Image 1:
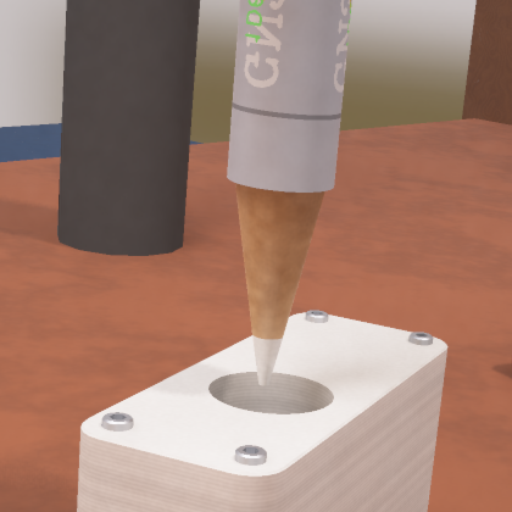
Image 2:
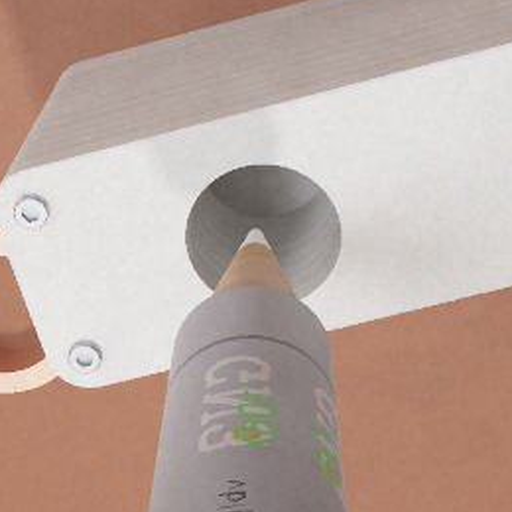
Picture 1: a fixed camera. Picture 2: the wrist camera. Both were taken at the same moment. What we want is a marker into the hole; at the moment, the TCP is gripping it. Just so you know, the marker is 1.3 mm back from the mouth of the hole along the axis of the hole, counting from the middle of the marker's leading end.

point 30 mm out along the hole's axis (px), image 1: (286, 217)
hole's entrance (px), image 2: (263, 237)
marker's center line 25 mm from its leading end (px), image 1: (275, 238)
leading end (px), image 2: (255, 234)
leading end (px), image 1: (263, 384)
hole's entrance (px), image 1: (271, 392)
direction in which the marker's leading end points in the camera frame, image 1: [-0.11, 0.96, 0.27]
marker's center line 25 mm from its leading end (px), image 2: (253, 318)
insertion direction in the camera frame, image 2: [-0.01, -0.36, 0.93]
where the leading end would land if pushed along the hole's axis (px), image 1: (263, 391)
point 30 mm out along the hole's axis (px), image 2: (262, 341)
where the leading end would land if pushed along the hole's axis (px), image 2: (255, 230)

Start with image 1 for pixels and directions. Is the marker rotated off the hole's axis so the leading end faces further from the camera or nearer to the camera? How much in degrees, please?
0 degrees

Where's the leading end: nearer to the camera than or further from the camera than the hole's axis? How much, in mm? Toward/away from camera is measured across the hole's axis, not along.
0 mm
